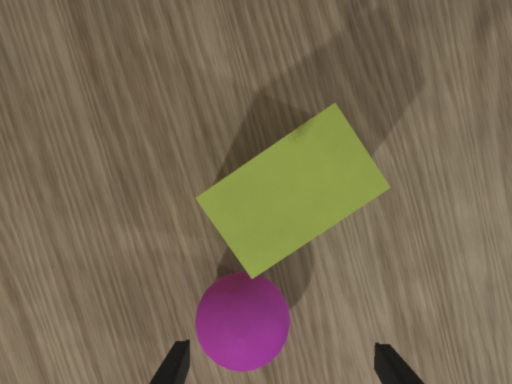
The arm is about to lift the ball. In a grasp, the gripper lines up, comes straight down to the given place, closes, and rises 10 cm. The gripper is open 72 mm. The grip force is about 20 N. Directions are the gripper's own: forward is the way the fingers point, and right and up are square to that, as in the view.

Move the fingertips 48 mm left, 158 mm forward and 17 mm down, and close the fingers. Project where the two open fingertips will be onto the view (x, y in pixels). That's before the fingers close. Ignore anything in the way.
(164, 272) and (255, 273)

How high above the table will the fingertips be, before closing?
24 mm

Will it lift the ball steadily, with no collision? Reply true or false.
false
